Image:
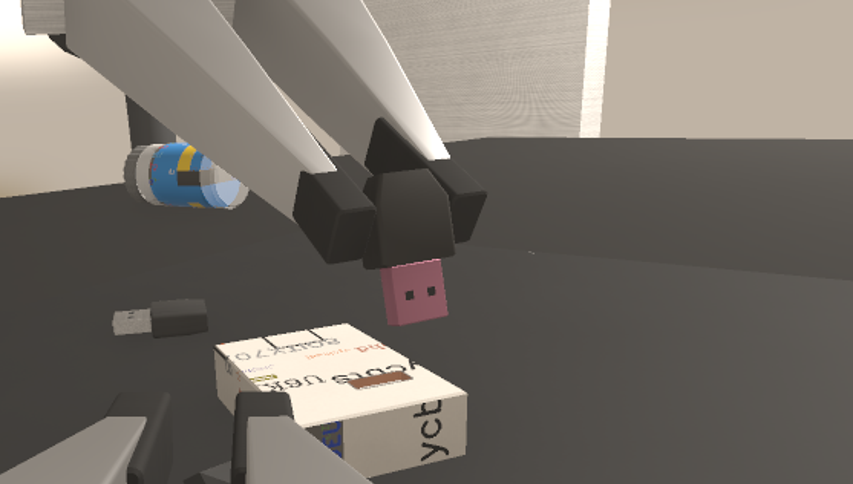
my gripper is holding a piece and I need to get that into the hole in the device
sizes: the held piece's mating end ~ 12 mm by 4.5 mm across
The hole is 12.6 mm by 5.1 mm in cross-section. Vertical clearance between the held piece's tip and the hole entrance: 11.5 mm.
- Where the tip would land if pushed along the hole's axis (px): (417, 373)
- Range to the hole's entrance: 15.5 cm
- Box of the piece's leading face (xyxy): [387, 315, 448, 326]

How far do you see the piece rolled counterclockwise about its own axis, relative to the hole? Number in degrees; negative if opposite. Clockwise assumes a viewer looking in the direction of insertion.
+4

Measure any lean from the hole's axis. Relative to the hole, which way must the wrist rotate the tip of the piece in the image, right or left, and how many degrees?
Left, 8 degrees

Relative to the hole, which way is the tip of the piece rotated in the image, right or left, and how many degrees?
Right, 8 degrees

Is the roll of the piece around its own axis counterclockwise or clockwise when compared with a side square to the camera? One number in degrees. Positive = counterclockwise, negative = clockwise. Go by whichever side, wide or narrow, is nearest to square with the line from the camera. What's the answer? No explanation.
+34
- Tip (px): (418, 321)
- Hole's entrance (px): (379, 379)

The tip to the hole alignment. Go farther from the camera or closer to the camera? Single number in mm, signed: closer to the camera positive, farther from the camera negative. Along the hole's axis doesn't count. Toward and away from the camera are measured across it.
+4.0

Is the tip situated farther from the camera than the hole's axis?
Yes

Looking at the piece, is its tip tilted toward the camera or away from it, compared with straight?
toward

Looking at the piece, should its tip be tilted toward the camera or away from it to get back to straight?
away
